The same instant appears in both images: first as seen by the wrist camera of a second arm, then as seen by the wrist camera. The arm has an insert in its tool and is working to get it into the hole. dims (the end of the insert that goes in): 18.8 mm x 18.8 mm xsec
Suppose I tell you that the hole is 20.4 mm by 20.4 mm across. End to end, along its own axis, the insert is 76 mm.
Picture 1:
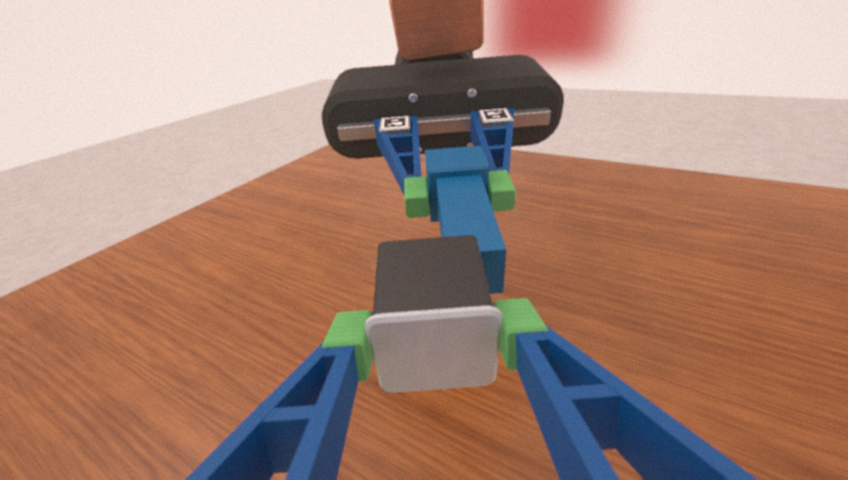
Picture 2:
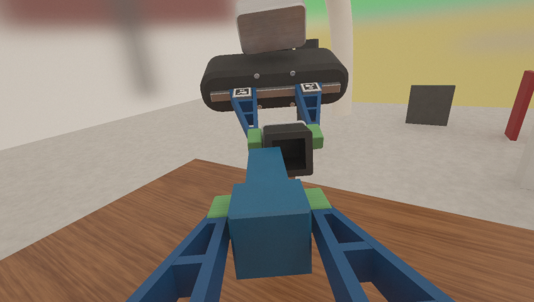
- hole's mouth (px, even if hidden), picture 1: [429, 273]
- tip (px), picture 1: [476, 274]
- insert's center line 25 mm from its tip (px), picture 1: [466, 231]
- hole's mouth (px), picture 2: [289, 155]
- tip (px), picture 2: [265, 162]
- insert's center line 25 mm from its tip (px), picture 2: [266, 179]
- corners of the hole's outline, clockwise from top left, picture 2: [271, 140], [305, 137], [306, 169], [274, 171]
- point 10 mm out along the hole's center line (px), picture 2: [291, 159]
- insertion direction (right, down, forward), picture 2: [-0.03, -0.27, 0.96]
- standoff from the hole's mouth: 1.0 mm
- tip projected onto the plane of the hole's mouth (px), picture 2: [265, 161]
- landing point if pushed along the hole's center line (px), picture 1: [476, 276]

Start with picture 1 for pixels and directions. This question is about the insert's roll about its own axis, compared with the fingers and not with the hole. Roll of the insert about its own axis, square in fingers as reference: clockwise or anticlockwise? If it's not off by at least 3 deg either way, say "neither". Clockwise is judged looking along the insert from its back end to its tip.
neither

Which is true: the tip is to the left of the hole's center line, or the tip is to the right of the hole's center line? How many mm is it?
right, 14.8 mm

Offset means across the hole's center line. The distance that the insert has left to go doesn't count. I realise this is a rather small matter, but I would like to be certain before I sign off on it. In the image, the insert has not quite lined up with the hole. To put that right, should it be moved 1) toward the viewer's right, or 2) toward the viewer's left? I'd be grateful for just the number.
2

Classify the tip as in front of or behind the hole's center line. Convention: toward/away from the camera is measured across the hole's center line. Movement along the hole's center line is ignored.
behind

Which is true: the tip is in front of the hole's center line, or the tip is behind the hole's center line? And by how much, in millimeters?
behind, 4.3 mm

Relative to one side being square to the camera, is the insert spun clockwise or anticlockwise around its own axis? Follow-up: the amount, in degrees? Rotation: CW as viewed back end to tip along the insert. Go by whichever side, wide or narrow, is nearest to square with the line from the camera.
anticlockwise, 10 deg
